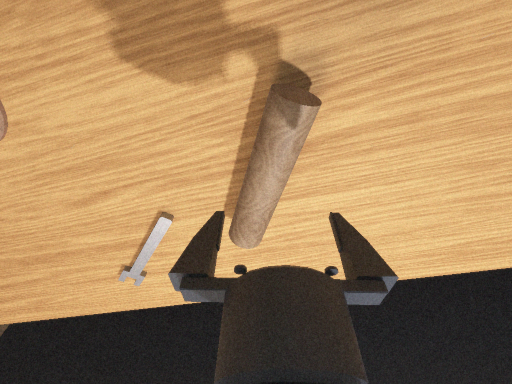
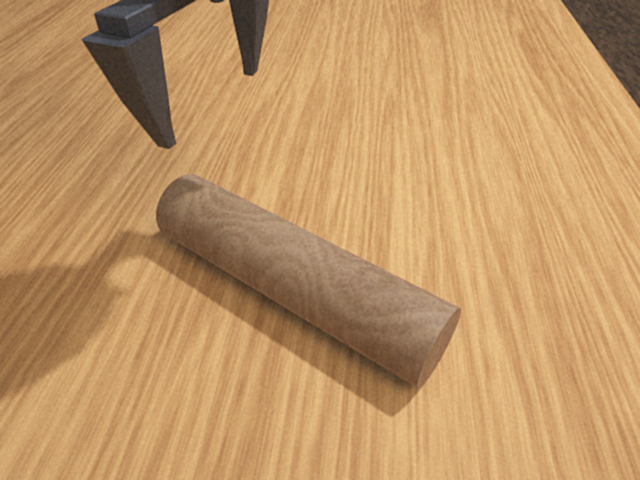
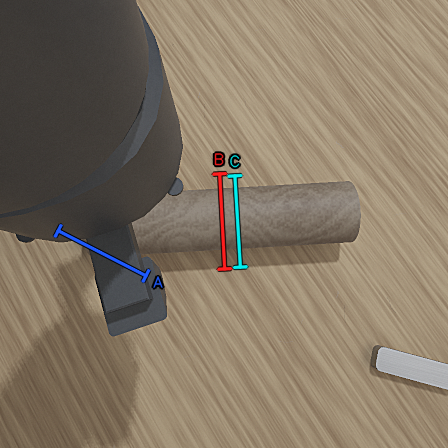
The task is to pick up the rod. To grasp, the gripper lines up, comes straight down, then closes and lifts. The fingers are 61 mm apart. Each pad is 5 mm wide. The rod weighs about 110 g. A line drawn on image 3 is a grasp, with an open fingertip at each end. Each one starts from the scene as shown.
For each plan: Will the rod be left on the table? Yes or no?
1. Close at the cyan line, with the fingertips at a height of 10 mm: No
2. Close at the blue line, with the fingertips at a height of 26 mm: Yes
